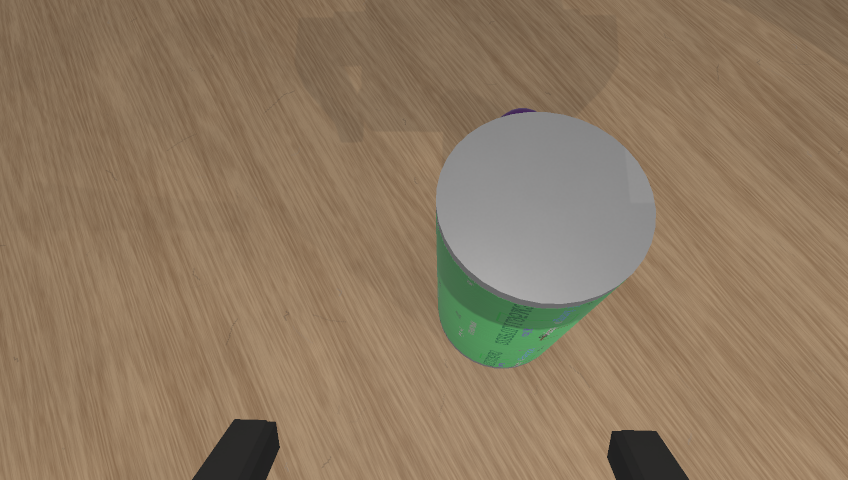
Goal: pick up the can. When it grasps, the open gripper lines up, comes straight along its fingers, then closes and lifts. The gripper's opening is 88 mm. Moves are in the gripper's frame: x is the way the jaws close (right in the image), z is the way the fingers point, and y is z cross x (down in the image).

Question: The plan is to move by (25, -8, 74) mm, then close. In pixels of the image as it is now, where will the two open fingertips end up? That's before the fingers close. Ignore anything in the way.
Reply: (396, 286) and (614, 289)

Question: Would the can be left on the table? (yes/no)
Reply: no

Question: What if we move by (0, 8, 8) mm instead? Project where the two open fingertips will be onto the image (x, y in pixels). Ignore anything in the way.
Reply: (291, 433) and (595, 442)

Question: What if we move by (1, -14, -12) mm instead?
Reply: (259, 425) and (638, 436)
